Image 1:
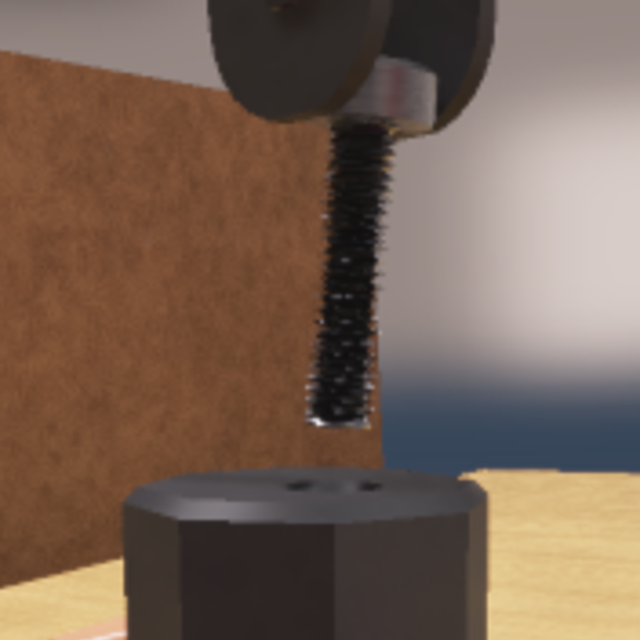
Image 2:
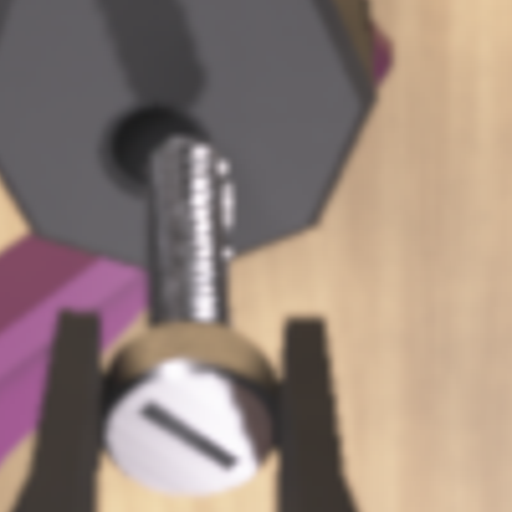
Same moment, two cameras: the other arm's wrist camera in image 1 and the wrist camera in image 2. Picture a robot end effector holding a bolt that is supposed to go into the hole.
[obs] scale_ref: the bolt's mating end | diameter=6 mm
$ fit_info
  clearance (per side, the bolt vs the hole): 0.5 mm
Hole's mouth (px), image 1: (331, 486)
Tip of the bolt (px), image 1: (337, 425)
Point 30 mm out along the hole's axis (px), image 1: (330, 115)
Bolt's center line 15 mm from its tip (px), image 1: (352, 246)
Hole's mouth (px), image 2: (155, 152)
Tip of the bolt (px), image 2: (185, 168)
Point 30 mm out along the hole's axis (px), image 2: (144, 378)
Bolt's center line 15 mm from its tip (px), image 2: (188, 294)
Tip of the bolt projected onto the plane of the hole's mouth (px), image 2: (186, 137)
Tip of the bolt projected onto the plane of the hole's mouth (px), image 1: (337, 483)
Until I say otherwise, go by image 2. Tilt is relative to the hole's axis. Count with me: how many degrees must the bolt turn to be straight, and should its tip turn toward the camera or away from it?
6 degrees, away from the camera.
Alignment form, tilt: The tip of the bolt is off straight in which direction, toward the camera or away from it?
The tip is off straight by 6° toward the camera.
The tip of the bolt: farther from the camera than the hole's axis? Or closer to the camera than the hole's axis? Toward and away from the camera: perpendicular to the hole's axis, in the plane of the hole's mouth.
Closer
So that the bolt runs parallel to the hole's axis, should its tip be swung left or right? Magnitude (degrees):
1 deg right
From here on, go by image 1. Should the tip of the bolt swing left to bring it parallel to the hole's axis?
No
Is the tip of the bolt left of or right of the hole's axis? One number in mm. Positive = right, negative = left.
+0.5
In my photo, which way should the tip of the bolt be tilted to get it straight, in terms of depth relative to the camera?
Toward the camera
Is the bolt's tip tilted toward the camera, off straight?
No.
